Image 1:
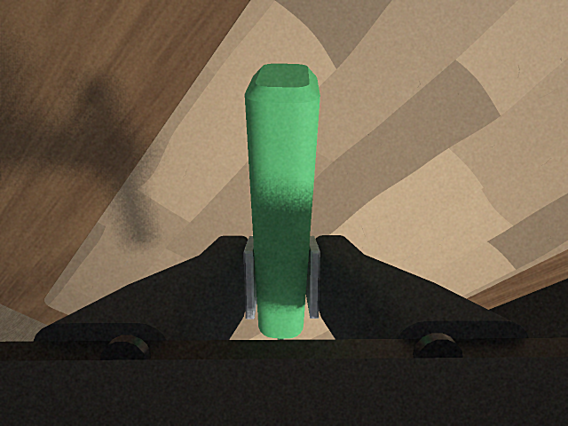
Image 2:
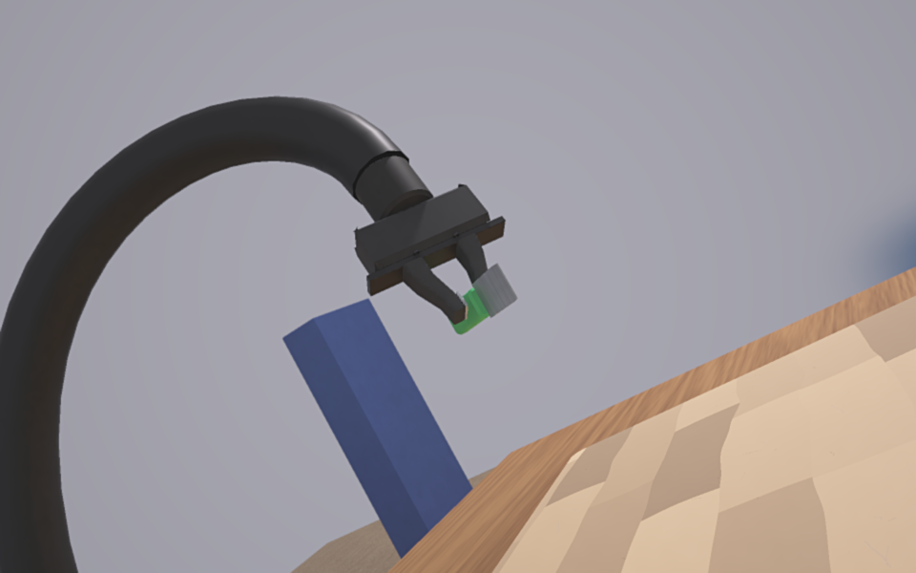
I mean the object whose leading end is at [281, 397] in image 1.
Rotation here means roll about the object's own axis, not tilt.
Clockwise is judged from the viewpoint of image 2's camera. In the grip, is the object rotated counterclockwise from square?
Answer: yes
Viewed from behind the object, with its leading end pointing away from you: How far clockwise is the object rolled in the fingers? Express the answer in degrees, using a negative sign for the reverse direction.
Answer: +3
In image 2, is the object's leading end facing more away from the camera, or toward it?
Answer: toward
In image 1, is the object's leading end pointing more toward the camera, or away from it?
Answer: away
